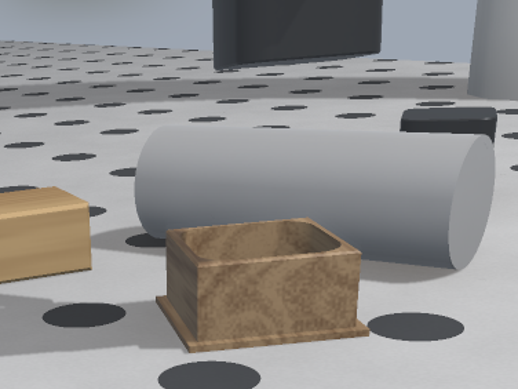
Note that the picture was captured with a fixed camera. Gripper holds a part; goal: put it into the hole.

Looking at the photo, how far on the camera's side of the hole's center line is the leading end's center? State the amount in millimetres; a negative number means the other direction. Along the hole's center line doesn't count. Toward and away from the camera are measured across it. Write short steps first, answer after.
Leading end at (293, 62), hole at (257, 239)
Gap along the axis ≈ 31.6 mm
Pushed straight in, it lands at (286, 248)
Its miss has a component of 9.7 px toward the camera
Scale that way ≈ 1.27 px/mm
Offset = 9.7 / 1.27 = 7.6 mm
Answer: 7.6
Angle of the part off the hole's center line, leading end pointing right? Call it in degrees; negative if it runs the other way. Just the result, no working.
2
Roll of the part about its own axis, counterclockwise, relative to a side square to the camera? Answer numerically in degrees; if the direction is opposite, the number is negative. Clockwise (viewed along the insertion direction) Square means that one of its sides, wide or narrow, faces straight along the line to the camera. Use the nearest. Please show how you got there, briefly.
Across its leading end, its midline runs from (224, 67) to (362, 56)
Square to the camera, that would run from (222, 68) to (367, 55)
So it's rolled about 17° counterclockwise
Answer: 17
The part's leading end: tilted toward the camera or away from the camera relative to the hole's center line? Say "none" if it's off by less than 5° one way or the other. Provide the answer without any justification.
toward
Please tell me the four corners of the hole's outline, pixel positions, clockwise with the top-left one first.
(173, 230), (304, 218), (351, 249), (203, 262)
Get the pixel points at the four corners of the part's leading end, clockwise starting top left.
(208, 71), (242, 63), (389, 51), (338, 60)
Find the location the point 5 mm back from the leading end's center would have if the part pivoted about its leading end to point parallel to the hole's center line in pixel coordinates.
(295, 29)
